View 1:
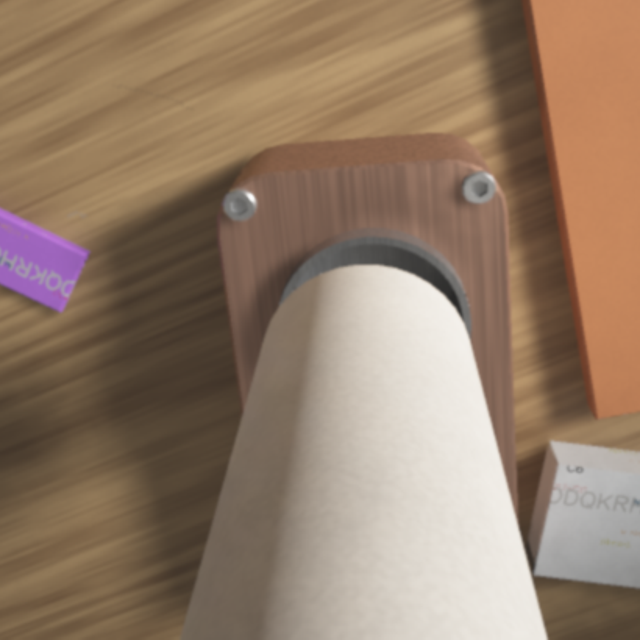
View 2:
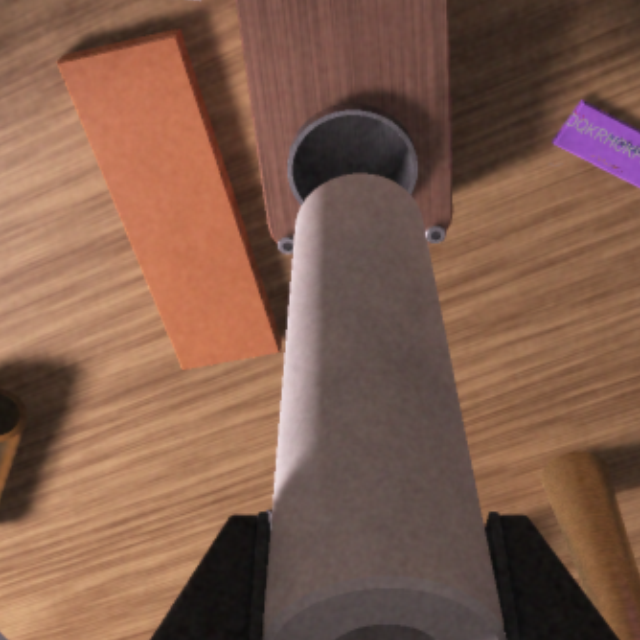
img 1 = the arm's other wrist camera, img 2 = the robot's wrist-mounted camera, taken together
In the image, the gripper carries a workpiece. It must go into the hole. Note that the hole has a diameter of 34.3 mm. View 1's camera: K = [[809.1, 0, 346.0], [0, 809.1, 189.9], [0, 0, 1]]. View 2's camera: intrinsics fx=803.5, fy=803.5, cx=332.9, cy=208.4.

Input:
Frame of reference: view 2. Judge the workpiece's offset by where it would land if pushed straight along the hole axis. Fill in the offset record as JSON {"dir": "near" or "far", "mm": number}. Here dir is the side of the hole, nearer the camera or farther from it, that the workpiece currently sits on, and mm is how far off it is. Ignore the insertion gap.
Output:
{"dir": "far", "mm": 6}
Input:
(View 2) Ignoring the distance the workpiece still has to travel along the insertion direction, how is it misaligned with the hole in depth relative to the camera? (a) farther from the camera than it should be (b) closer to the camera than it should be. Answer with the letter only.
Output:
a
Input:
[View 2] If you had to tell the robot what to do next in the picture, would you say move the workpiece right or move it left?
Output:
I'd say move it left.
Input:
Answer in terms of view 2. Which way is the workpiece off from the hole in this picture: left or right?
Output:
right
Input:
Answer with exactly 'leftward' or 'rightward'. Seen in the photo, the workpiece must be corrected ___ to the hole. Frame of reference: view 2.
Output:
leftward
